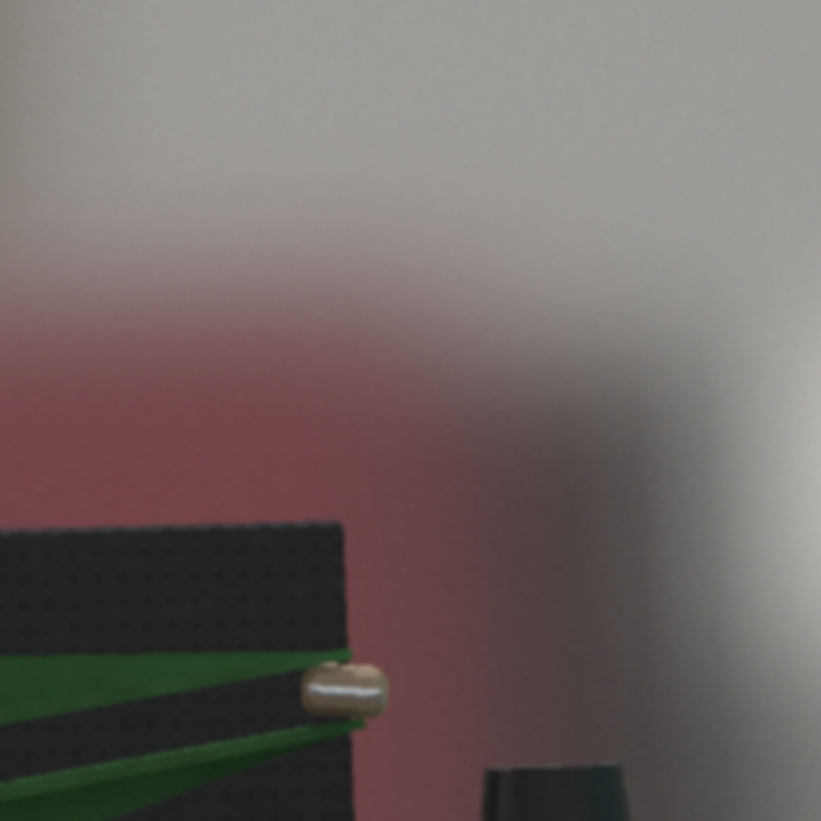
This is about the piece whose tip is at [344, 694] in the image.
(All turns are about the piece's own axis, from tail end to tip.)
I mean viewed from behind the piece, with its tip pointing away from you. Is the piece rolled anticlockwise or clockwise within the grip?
anticlockwise
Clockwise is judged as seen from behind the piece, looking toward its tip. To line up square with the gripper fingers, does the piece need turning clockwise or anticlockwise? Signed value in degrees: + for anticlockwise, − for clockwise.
-14
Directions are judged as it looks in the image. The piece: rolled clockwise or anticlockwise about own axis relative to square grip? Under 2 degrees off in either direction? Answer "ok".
clockwise
